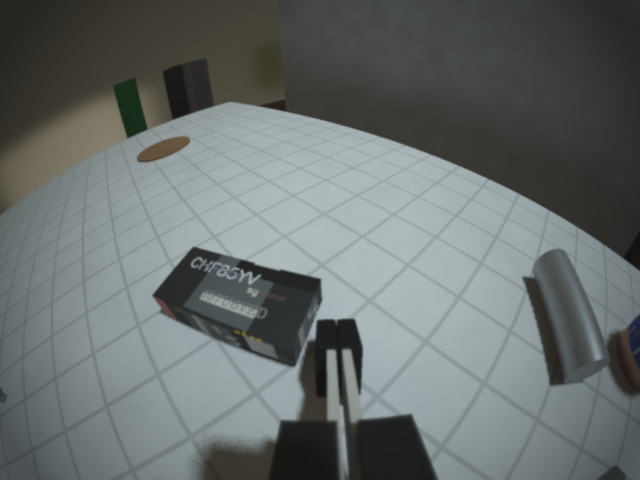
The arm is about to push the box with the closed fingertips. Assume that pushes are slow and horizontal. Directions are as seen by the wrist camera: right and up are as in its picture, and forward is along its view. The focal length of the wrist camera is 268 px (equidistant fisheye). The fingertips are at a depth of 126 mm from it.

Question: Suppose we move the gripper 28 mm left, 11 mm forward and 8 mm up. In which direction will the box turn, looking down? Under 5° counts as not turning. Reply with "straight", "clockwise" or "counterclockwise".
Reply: straight

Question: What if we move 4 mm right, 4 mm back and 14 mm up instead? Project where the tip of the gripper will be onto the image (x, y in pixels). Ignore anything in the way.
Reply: (344, 318)
